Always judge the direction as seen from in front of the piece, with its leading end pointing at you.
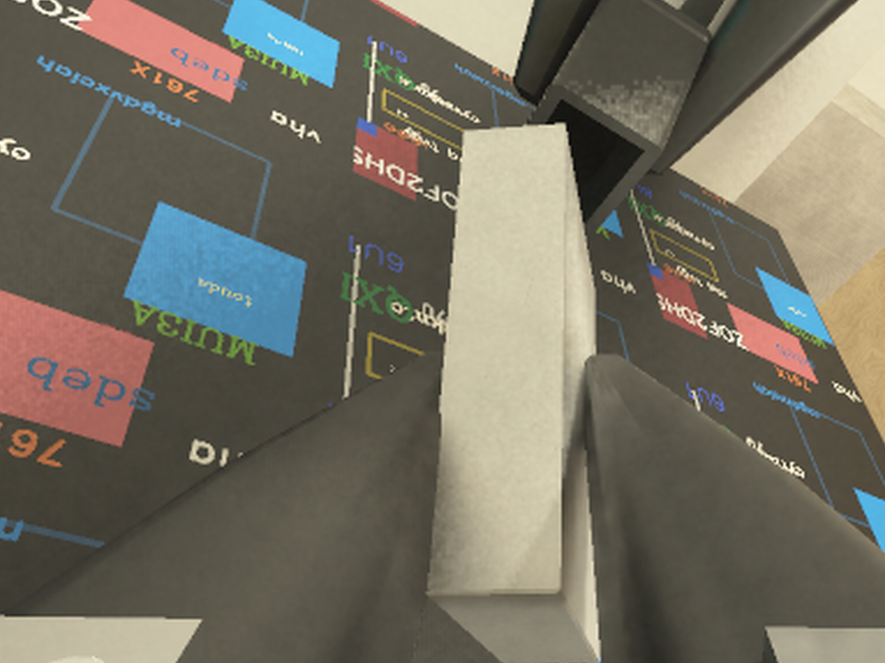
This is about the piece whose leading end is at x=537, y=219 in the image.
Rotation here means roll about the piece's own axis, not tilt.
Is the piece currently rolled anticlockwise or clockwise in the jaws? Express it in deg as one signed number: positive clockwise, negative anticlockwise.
8

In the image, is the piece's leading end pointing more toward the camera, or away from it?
Away
